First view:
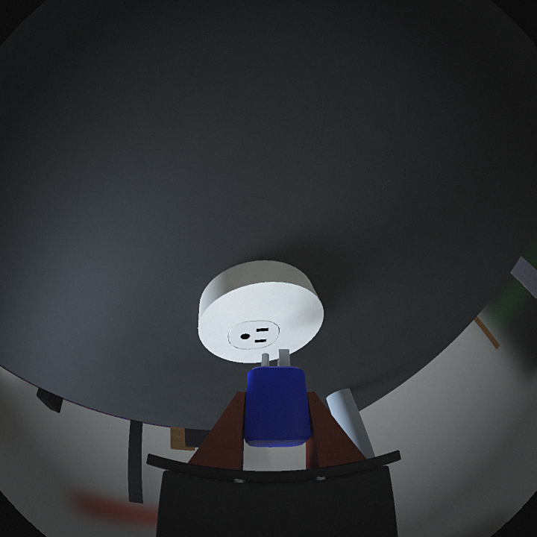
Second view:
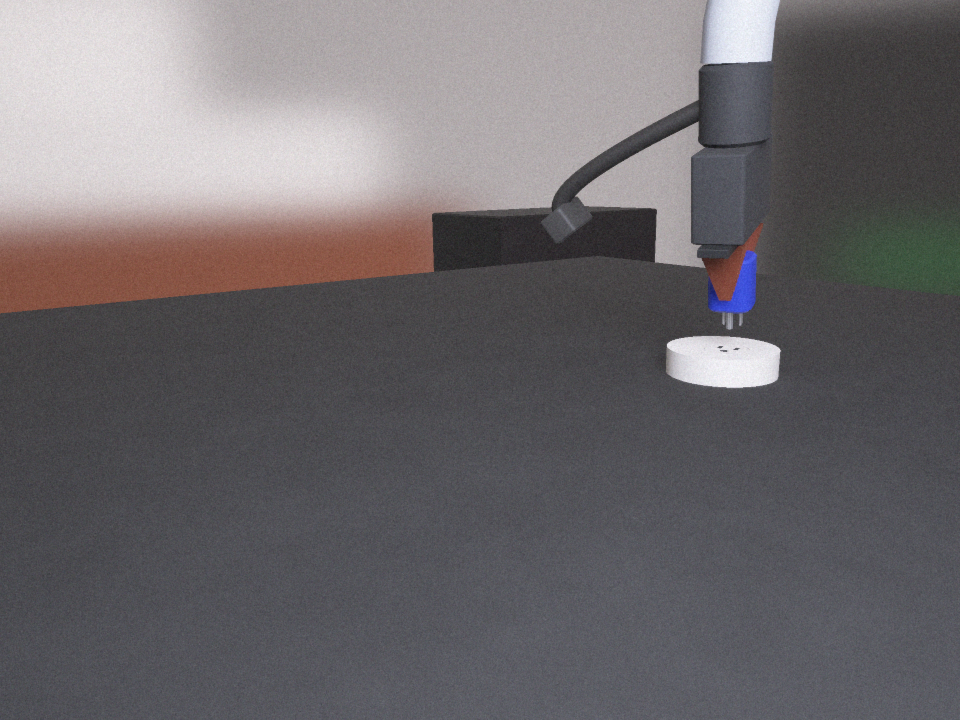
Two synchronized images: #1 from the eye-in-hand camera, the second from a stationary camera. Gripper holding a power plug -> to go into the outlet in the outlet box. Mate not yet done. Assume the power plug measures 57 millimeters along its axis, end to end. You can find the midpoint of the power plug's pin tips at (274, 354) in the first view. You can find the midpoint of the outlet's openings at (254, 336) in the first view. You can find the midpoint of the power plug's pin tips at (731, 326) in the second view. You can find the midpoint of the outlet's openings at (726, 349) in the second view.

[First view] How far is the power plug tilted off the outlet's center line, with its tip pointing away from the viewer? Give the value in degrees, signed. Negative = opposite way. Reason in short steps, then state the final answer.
If it were straight, the power plug would be seen about 60° from end-on
It's seen about 59° from end-on
Its back end leans 60 - 59 = 1° toward the viewer, so its tip points away from the viewer
Answer: 1
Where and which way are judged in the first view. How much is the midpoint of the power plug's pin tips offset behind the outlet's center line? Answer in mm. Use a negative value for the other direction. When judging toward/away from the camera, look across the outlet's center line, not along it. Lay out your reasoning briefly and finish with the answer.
The first view: tip at (274, 354), outlet at (254, 336)
The second view: tip at (731, 326), outlet at (726, 349)
Let g be the gap along the axis, d the offset away from the first view's camera, and s the offset to the right in the first view
s ≈ 10.7 mm
In the first view it looks 14.2 mm out along the axis: 0.81 g + 0.58 d - 0.03 s = 14.2
In the second view it looks 2.5 mm across the axis (right is positive): 1.0 d + 0.05 s = 2.5
Solving: g = 16.5 mm, d = 2.0 mm
Answer: 2.0
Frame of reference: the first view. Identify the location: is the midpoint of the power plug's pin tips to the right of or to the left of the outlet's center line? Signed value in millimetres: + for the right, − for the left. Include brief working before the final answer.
Tip at (274, 354), outlet at (254, 336)
Gap along the axis ≈ 16.4 mm
Pushed straight in, it lands at (269, 334)
Its miss has a component of 15.9 px to the right
Scale that way ≈ 1.48 px/mm
Offset = 15.9 / 1.48 = 10.7 mm
Answer: 10.7
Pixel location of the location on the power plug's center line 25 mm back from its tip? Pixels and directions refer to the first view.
(275, 390)
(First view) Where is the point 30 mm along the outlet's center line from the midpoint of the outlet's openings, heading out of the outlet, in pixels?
(261, 375)
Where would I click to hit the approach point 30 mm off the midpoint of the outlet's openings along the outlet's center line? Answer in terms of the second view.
(728, 311)
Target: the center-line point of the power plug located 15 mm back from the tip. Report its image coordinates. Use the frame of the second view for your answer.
(731, 307)
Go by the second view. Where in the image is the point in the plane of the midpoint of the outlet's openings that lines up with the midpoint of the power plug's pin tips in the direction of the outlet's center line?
(729, 346)
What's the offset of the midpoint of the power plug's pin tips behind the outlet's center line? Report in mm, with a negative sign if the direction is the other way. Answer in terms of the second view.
10.6
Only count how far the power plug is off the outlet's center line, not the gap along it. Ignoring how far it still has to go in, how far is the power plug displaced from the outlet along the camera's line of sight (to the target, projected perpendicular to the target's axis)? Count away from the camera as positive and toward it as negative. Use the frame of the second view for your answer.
+10.6 mm
